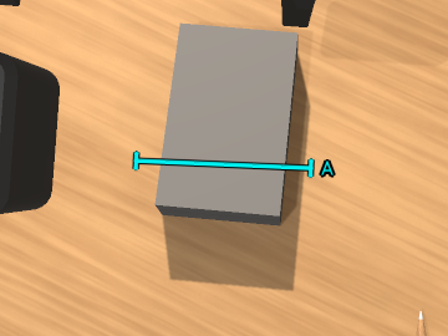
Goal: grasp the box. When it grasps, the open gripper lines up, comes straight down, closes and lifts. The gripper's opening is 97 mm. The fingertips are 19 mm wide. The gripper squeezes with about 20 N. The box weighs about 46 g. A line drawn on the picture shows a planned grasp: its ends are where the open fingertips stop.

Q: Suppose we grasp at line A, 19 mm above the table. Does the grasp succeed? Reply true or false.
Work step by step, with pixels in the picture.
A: Open fingertips: (136, 160) and (310, 168)
Way in: clear.
The fingers overlap it by 6 mm from their tips.
Width at the pads: 68 mm
Once gripped, the pads press on it head-on.
Weight: about 46 g
Center of mass: (230, 124), 26 mm horizontally from the middle of where it's gripped
The pads can hold that.
Answer: true
